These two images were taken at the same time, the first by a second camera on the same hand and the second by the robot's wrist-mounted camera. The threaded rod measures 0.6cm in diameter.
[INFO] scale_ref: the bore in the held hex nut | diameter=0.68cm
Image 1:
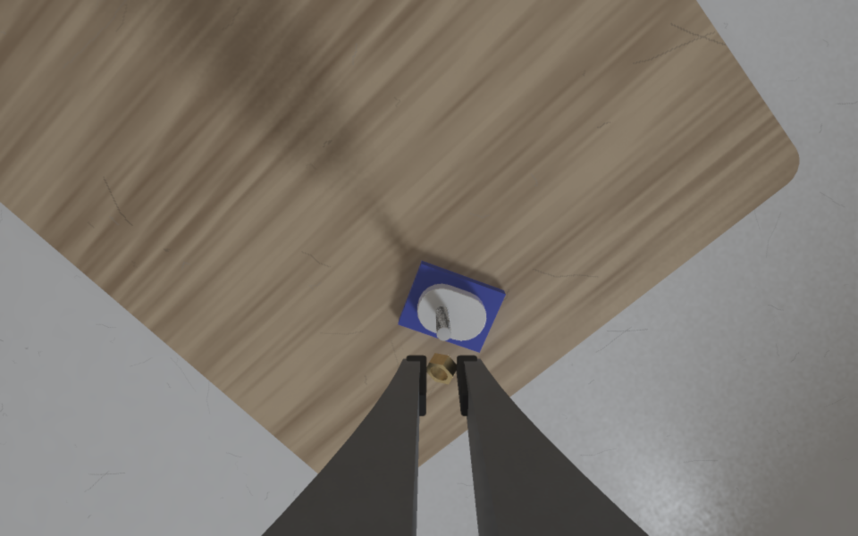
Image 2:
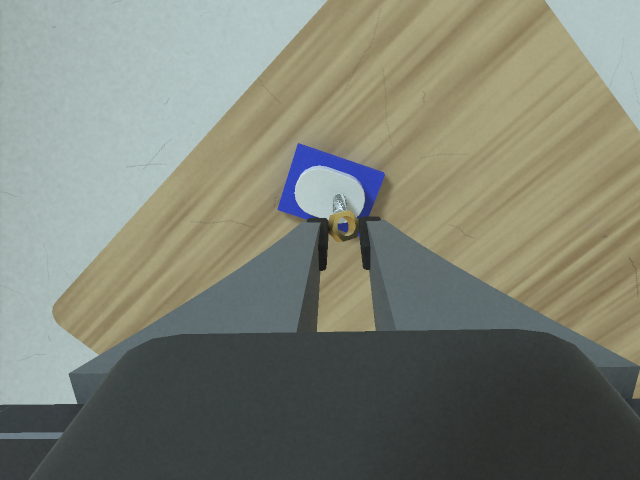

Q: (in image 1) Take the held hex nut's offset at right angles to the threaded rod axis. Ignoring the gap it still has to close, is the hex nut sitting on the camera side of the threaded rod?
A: No
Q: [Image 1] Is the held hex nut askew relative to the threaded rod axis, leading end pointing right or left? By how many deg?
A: right, 27.6°
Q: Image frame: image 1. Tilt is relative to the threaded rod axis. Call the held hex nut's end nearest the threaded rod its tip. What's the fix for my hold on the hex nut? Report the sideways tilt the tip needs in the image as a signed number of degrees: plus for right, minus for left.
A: -27.6°
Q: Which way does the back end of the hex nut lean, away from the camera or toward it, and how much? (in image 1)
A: Away from the camera, 20.7 degrees.
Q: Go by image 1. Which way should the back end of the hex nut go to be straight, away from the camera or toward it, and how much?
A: Toward the camera, 20.7 degrees.
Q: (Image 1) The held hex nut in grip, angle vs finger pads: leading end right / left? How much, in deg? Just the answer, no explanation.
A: right, 26.1°
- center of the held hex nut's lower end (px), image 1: (444, 363)
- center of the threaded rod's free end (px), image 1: (443, 334)
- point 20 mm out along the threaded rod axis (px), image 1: (445, 357)
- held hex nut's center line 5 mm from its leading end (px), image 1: (439, 373)
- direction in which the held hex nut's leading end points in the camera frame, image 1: [0.44, -0.57, 0.69]
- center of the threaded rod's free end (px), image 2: (339, 216)
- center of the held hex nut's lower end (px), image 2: (340, 226)
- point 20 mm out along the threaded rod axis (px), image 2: (339, 234)
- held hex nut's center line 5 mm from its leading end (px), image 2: (346, 225)
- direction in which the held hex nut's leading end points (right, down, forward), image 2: [-0.40, 0.02, 0.92]
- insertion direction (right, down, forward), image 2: [0.03, -0.37, 0.93]
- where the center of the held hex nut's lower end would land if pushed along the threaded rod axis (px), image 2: (340, 210)
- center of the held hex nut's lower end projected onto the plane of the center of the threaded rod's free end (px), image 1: (443, 340)
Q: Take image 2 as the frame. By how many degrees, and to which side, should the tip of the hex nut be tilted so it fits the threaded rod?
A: 25.6° to the right
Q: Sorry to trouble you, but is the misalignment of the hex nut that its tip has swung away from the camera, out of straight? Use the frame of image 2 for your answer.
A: Yes
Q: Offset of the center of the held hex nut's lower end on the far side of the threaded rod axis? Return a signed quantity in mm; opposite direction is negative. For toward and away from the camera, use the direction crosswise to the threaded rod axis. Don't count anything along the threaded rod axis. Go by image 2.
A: -3
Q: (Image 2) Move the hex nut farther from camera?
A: Yes
